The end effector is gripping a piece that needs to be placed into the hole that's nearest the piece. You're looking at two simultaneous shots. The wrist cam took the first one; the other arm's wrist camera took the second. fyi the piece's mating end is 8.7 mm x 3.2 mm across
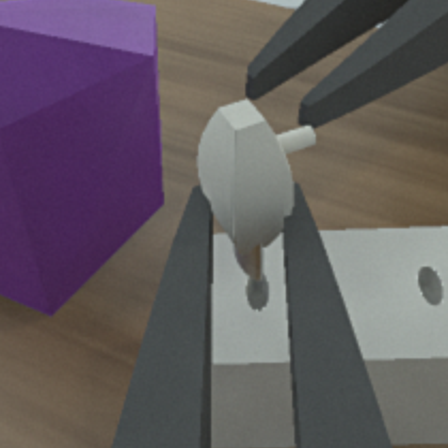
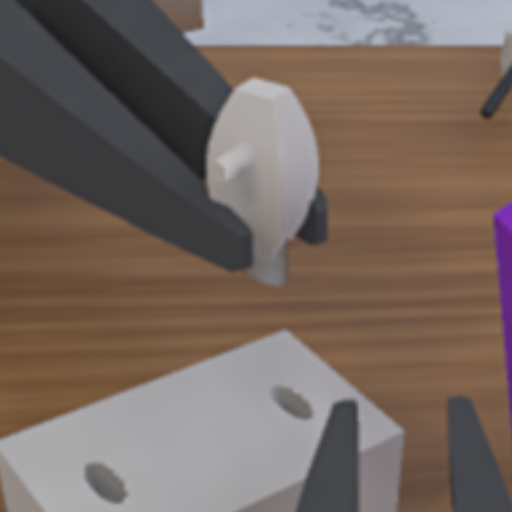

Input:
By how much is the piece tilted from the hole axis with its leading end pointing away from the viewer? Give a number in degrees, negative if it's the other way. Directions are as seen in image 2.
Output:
0
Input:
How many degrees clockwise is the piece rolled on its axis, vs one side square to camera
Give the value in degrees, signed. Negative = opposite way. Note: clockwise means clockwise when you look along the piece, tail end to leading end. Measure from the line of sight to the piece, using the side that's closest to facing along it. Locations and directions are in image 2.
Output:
+31
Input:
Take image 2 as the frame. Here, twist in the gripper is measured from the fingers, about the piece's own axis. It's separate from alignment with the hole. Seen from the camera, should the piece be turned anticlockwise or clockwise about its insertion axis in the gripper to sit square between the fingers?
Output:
Clockwise
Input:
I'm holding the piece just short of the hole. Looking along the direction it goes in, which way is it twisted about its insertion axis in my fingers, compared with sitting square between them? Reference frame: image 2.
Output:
Counterclockwise
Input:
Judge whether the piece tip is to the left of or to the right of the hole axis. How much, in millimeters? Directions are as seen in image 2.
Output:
4 mm left
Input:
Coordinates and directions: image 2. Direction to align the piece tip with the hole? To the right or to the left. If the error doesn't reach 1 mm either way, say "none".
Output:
Right
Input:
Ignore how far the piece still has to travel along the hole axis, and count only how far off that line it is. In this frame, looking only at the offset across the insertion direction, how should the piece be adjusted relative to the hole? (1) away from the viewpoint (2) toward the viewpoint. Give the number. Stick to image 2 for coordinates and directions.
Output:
2
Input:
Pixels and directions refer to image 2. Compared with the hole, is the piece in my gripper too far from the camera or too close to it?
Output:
It's too far from the camera.
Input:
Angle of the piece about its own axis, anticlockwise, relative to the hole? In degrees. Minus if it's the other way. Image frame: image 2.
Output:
+25
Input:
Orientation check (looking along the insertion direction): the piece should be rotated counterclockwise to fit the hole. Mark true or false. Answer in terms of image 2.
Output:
False
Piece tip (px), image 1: [248, 263]
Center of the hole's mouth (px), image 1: [257, 290]
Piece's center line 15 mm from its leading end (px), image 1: [245, 193]
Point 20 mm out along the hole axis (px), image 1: [254, 209]
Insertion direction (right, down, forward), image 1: [0.04, 0.77, 0.64]
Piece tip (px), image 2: [263, 276]
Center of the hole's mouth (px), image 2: [292, 401]
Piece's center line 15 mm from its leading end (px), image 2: [263, 186]
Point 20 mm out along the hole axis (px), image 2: [293, 293]
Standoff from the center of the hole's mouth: 17 mm
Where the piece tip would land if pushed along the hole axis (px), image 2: [263, 367]
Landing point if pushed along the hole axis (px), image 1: [251, 332]
